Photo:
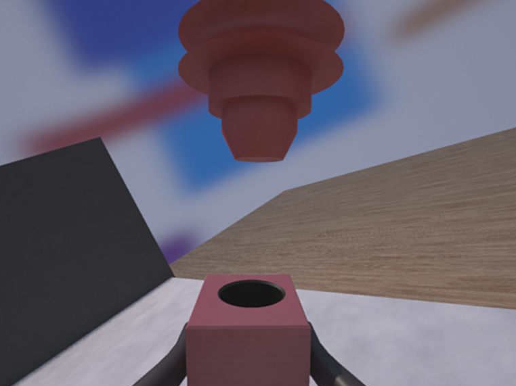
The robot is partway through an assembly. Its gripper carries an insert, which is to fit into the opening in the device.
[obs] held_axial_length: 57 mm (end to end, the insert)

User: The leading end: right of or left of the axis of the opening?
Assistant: Right
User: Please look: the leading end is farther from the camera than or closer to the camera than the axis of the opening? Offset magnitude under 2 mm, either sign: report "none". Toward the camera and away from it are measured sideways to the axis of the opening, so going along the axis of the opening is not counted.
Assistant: Closer
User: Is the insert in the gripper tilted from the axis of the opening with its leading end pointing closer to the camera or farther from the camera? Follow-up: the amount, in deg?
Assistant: 5.4 degrees closer
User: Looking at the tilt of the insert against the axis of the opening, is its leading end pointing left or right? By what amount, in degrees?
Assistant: 0.7 degrees left
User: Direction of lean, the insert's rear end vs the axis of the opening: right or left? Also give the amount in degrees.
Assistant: 0.7 degrees right
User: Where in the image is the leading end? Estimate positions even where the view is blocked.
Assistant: x=259, y=159
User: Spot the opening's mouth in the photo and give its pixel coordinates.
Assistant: x=251, y=292
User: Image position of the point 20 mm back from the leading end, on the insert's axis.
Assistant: x=259, y=100
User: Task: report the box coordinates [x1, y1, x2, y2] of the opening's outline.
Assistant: [219, 280, 283, 306]
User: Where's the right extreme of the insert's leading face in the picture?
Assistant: x=283, y=160
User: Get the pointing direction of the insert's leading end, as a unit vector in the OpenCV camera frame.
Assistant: [-0.01, 1.00, 0.03]
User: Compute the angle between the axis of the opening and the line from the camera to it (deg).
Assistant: 66.6
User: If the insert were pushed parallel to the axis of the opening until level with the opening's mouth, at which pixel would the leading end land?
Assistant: x=258, y=312
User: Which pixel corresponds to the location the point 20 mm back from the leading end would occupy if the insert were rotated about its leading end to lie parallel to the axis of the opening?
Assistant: x=259, y=99
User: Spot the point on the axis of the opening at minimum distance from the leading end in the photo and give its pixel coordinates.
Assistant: x=251, y=160
